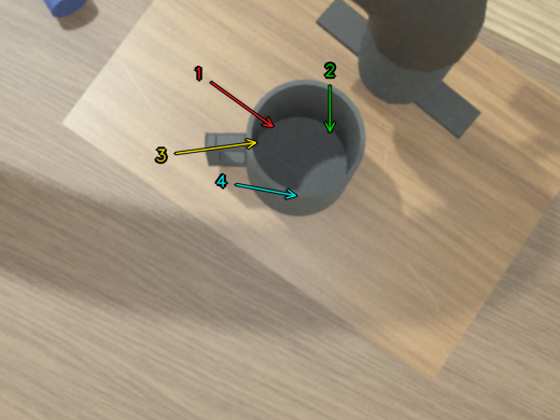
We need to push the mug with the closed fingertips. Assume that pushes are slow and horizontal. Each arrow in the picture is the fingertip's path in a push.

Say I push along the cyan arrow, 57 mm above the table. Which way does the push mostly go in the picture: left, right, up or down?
right

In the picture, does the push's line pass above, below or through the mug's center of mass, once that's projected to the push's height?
Below it

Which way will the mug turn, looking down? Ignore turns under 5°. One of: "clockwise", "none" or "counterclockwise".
counterclockwise
